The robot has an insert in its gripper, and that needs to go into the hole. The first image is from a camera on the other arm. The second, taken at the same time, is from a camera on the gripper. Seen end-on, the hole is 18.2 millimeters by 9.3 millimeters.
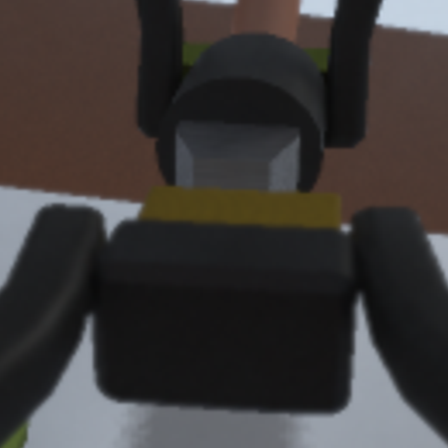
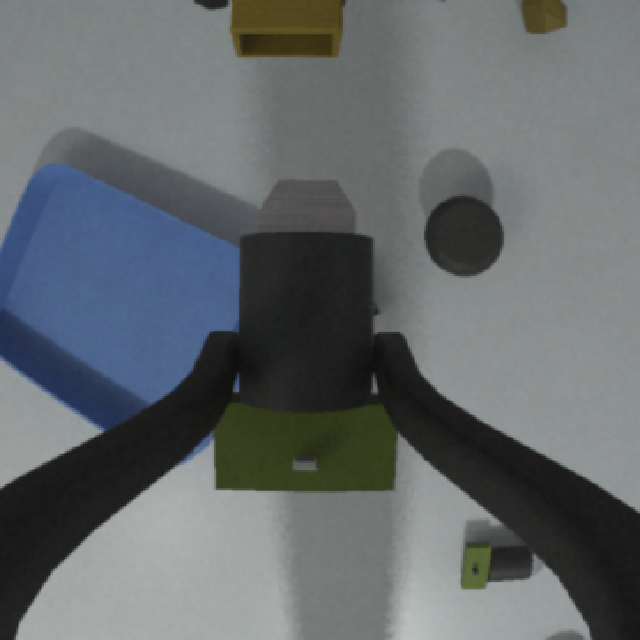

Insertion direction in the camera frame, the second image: [0.01, -1.00, 0.01]
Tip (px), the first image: (231, 177)
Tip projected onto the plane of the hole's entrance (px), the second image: (308, 52)
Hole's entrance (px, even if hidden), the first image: (244, 239)
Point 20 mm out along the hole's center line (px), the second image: (284, 139)
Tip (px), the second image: (307, 183)
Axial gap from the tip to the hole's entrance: 27.6 mm
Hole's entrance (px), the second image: (286, 44)
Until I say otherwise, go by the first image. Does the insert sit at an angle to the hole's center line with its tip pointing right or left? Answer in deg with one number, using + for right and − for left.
0
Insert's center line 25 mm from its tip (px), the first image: (247, 123)
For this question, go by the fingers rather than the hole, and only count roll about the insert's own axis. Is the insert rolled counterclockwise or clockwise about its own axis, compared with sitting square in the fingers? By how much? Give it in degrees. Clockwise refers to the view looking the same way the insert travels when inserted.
0°
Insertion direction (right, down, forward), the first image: [-0.10, 0.29, -0.95]
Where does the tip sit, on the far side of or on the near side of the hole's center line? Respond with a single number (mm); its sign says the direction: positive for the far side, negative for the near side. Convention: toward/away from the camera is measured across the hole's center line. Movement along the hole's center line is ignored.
+4.2
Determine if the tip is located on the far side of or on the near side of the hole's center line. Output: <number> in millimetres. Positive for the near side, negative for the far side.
-4.2
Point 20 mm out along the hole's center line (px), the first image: (258, 176)
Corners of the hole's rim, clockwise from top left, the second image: (237, 33), (334, 34), (331, 55), (242, 55)
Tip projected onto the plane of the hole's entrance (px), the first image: (205, 264)
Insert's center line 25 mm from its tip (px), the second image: (306, 315)
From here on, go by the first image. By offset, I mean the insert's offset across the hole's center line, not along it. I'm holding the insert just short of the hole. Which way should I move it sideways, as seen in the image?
Right.
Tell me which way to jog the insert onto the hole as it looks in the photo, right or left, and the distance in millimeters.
Right, 3.5 millimeters
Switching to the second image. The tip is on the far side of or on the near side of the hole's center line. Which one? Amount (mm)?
Far side, 3.3 mm
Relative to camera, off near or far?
Far
